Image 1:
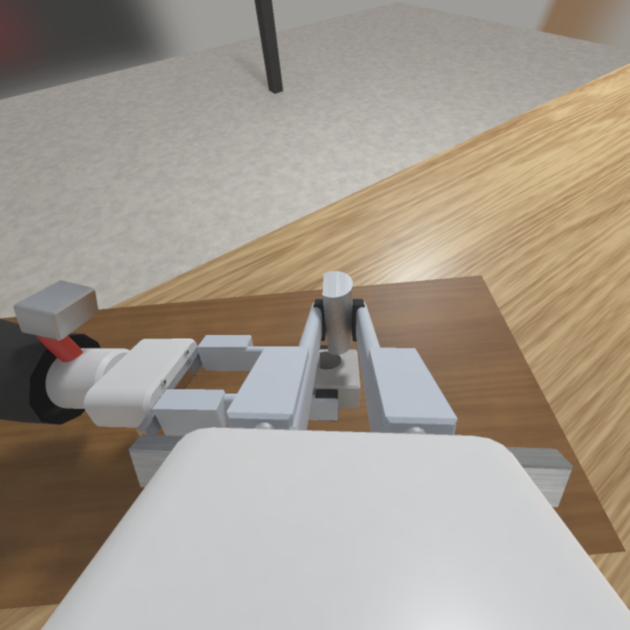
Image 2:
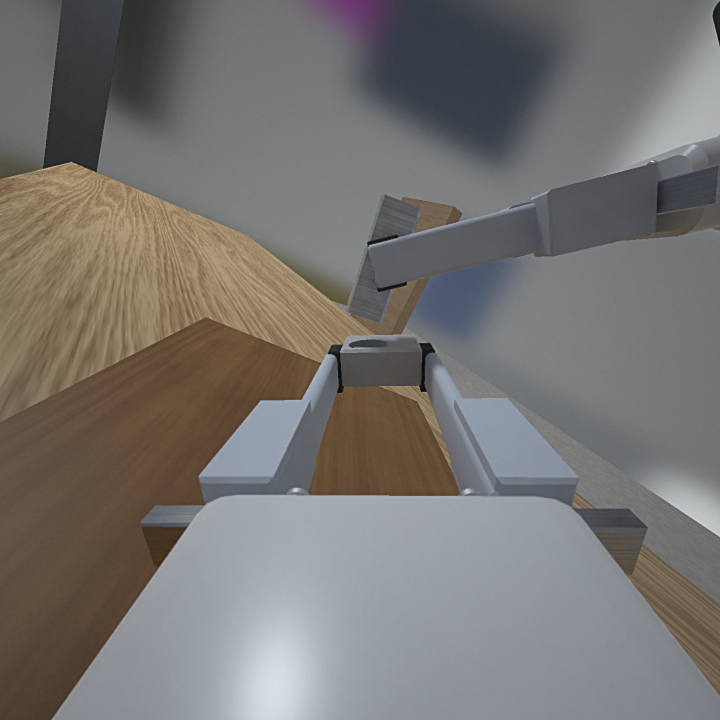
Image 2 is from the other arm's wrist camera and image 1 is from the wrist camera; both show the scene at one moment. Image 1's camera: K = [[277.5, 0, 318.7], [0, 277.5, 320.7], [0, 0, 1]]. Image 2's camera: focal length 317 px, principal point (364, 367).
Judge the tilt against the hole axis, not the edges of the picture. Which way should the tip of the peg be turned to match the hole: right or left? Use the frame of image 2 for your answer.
Right

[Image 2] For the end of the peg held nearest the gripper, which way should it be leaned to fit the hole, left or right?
left

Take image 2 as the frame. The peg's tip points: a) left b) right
a

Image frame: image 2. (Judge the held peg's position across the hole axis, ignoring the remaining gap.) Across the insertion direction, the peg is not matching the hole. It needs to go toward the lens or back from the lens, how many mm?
Toward the lens, 7 mm.

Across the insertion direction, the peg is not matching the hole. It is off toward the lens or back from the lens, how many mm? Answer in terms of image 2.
Back from the lens, 7 mm.

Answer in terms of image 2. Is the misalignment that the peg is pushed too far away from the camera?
Yes

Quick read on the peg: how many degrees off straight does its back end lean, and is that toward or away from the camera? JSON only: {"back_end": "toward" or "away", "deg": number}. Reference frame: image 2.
{"back_end": "toward", "deg": 2.0}

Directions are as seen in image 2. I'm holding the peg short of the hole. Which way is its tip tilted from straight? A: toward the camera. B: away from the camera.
B

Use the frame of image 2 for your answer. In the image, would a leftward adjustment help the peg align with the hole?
No

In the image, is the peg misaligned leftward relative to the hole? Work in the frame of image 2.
Yes
